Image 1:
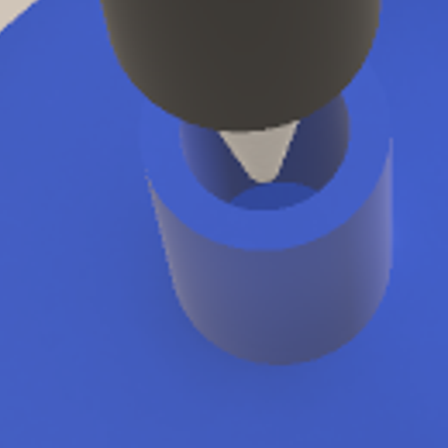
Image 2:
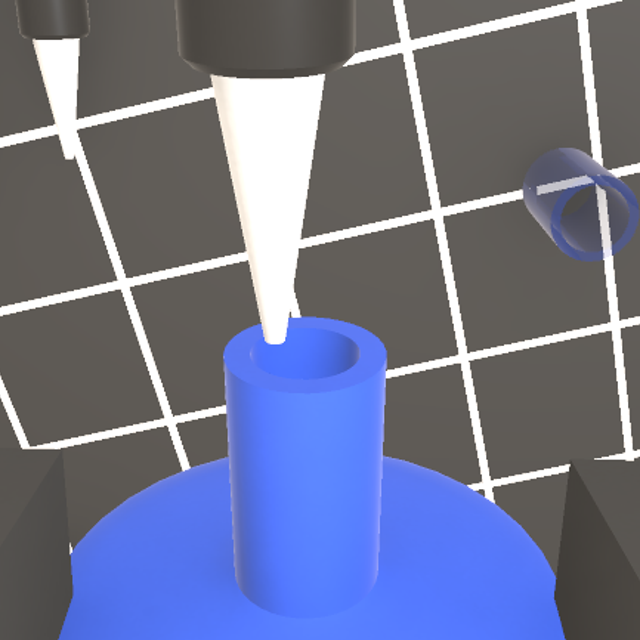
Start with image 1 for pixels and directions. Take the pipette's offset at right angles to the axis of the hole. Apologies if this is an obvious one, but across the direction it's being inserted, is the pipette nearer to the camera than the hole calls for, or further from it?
nearer
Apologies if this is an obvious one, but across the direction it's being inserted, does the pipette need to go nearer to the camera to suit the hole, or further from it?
further
